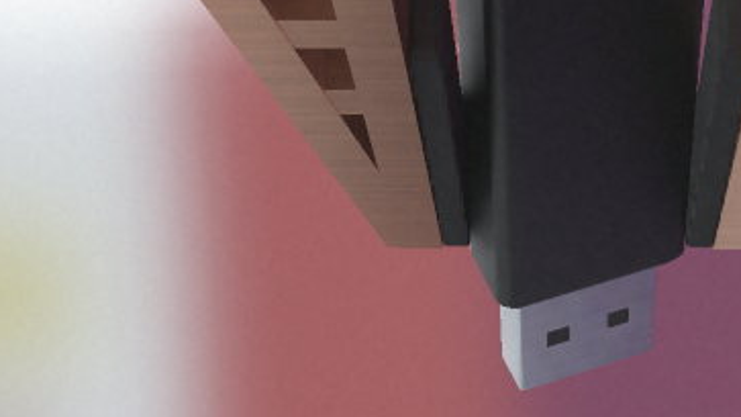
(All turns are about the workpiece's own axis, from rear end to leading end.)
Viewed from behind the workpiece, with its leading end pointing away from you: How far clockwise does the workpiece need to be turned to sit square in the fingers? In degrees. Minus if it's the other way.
23

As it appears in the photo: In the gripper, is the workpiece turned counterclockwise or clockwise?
counterclockwise

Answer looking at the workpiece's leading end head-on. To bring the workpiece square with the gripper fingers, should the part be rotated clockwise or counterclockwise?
counterclockwise

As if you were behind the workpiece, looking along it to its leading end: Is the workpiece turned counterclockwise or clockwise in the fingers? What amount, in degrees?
counterclockwise, 23°
